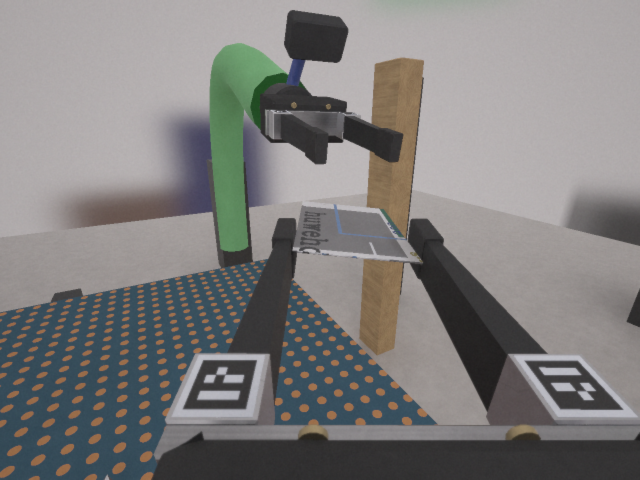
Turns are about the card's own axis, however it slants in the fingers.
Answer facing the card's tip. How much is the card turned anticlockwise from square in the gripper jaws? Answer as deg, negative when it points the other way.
5.6
